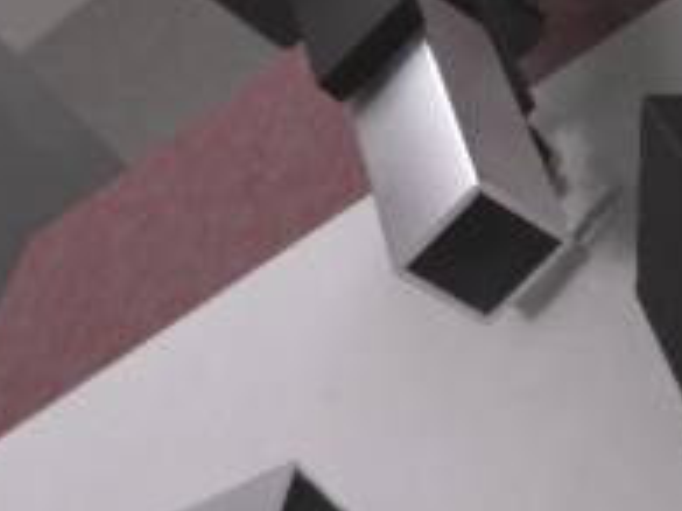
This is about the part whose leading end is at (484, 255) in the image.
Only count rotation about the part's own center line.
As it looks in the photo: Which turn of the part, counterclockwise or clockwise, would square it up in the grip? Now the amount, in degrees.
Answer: 4° clockwise
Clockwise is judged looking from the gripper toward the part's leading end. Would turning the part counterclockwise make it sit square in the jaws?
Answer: yes
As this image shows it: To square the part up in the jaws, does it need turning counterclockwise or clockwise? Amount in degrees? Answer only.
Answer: 4° clockwise
